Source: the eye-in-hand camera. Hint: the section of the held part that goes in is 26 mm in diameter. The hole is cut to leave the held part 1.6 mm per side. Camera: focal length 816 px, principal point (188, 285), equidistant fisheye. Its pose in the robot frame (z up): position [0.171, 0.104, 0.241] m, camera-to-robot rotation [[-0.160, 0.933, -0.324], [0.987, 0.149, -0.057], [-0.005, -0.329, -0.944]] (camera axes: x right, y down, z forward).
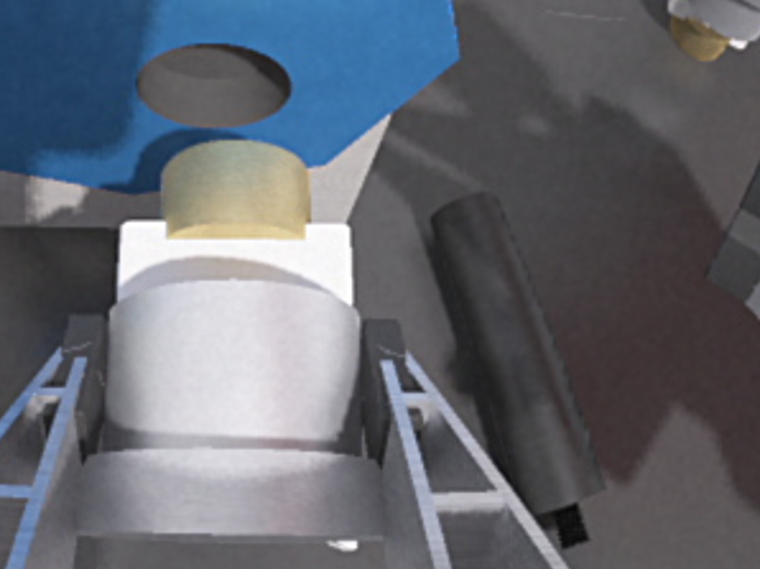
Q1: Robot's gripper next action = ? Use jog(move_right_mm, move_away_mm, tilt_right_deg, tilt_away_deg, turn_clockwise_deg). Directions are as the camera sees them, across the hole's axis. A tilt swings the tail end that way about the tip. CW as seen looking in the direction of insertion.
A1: jog(-4.2, 0.1, 0, 0, 0)
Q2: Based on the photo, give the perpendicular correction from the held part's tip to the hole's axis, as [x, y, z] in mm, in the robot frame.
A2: [0.5, -4.2, -0.3]
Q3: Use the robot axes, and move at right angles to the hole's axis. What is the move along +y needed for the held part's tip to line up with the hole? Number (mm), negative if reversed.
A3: -4.2
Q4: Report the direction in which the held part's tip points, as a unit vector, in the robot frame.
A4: [-0.99, -0.13, 0.00]
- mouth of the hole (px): (213, 88)
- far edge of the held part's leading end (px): (234, 203)
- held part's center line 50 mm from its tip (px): (231, 462)
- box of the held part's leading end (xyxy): [165, 140, 305, 203]
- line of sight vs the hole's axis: 57°
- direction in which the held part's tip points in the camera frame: [0.03, -0.94, 0.33]
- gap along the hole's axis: 17.9 mm
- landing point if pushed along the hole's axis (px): (236, 88)
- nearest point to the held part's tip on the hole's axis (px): (211, 174)
